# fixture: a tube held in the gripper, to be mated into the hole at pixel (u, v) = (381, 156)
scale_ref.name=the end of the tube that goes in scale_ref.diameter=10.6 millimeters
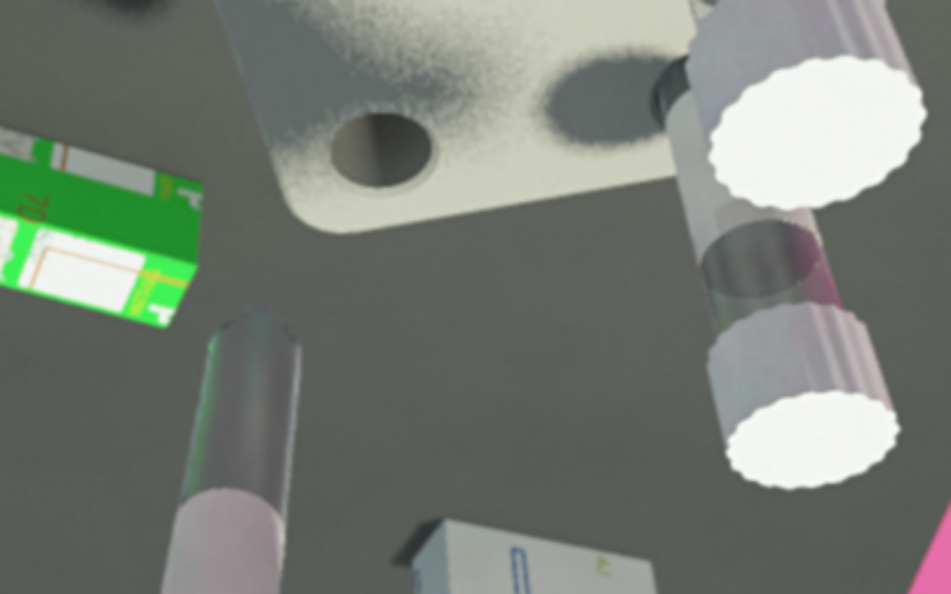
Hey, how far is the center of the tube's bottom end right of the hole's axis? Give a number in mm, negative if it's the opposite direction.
-13.8
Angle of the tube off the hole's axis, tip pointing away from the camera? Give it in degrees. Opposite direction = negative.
16
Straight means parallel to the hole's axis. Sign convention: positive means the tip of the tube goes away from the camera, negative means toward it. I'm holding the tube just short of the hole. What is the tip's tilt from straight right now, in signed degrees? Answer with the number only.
16
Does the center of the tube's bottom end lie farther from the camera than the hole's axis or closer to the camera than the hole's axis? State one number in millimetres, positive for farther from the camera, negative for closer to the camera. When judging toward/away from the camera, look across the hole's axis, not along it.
20.7
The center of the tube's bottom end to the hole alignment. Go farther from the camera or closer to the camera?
Closer
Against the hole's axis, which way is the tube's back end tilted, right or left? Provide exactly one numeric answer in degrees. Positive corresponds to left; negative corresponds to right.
3
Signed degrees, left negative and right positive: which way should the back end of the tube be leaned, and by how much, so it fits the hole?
+3°
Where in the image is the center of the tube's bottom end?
[261, 310]
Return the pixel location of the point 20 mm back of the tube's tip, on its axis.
[246, 409]
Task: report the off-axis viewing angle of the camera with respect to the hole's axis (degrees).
42
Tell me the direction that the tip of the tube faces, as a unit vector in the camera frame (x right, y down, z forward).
[0.13, -0.55, 0.82]
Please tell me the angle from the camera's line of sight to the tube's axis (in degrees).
33
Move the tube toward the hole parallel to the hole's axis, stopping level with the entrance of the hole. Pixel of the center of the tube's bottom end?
[262, 284]
